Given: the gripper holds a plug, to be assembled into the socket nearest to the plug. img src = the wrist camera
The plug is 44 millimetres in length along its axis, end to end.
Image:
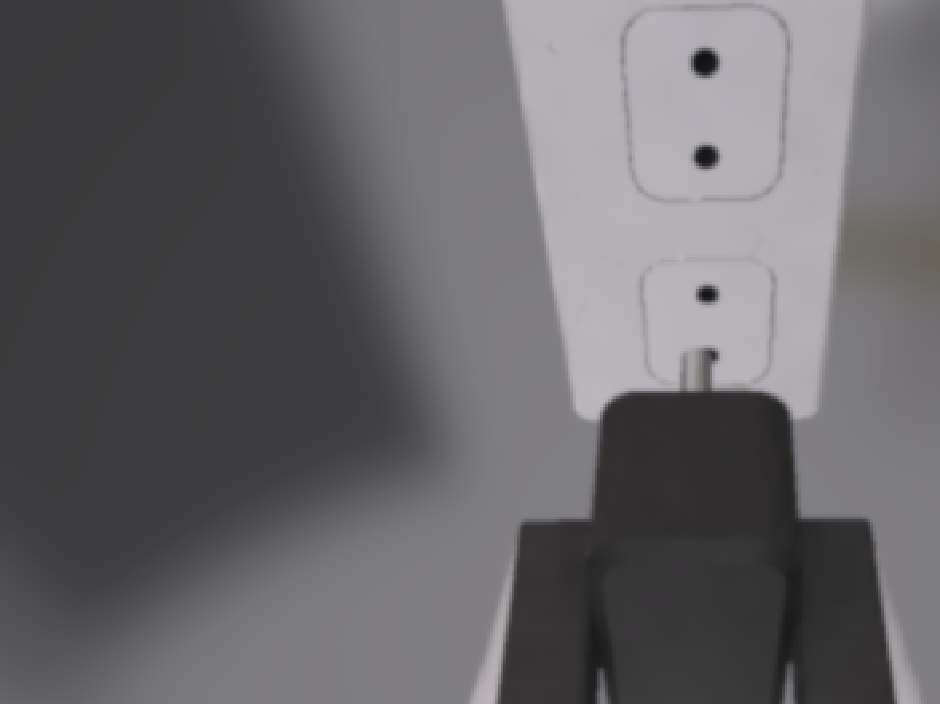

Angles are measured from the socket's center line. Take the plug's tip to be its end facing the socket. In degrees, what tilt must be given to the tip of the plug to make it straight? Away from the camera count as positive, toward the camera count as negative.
-2°

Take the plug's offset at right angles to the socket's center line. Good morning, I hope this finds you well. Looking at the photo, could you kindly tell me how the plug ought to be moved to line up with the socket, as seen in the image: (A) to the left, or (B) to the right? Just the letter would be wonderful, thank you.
B

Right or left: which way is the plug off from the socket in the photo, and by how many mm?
Left, 1.1 mm

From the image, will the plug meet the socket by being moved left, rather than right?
No
